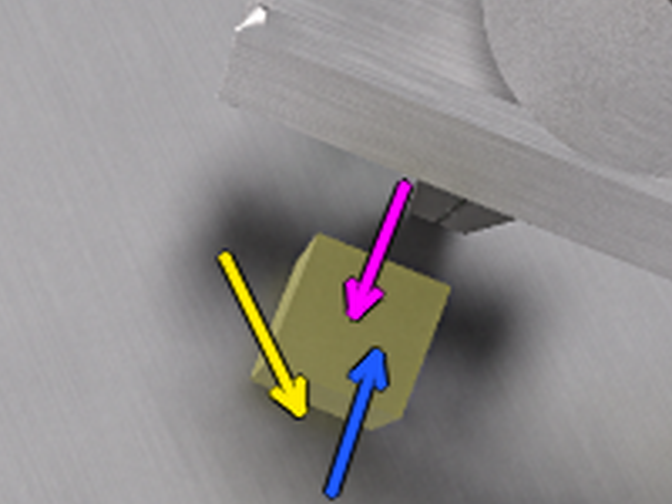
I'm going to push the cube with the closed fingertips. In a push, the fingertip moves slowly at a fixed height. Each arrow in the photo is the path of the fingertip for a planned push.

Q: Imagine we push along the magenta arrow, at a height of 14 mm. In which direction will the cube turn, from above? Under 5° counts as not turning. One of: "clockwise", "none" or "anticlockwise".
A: none
